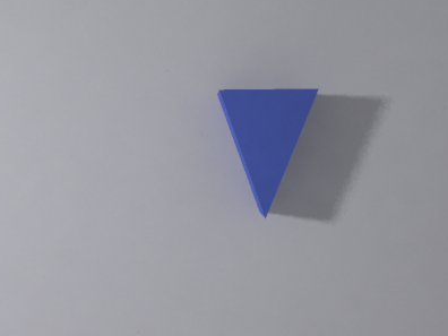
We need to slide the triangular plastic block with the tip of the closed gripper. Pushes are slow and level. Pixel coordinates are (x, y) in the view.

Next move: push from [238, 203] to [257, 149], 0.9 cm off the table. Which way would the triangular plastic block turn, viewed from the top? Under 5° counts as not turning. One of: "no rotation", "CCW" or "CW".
CCW
